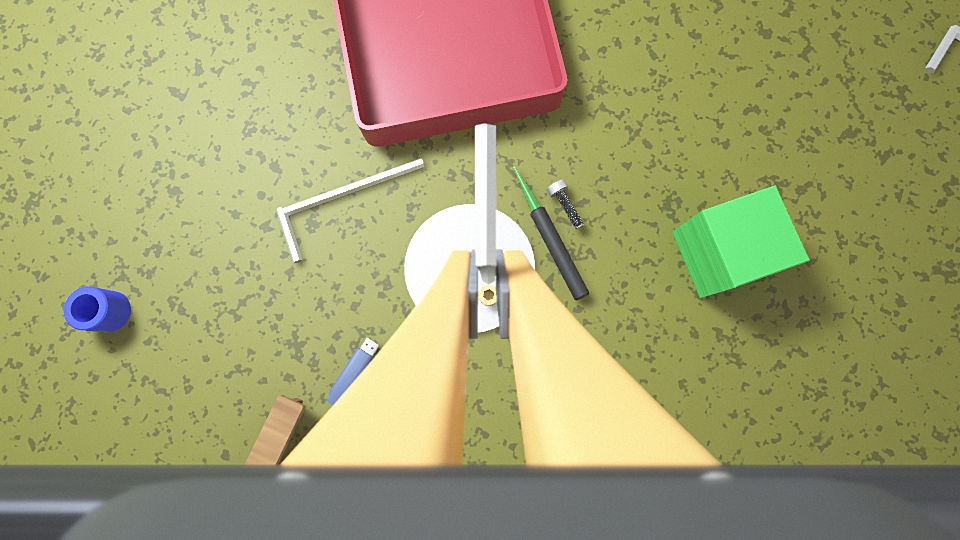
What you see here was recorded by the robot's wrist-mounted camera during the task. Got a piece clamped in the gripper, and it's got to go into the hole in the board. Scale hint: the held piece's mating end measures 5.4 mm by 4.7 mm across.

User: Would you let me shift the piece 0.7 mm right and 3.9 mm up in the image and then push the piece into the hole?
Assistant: No. Swing the piece's tail end 5 degrees up in the image, pivoting on its leading end. Twist it 10 degrees clockwise, as seen from its tail end. Then make that move, and push it straight in.
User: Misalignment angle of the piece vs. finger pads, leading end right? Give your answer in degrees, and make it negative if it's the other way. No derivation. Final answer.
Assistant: 1
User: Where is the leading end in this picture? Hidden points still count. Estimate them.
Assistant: (488, 277)
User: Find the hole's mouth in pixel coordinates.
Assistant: (488, 294)
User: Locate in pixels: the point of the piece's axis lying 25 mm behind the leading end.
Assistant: (488, 273)
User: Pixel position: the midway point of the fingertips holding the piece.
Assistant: (486, 268)
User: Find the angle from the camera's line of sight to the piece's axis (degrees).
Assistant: 4
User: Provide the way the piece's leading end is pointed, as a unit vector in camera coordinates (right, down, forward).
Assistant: [0.02, 0.08, 1.00]
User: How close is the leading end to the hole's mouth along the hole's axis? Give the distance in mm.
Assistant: Hard to tell from nearly end-on: probably 77 to 107 mm. A look from the side would settle it.
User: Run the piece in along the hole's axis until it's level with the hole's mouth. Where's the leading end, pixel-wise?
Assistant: (487, 302)
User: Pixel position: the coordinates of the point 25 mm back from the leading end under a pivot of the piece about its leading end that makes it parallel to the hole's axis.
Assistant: (489, 266)
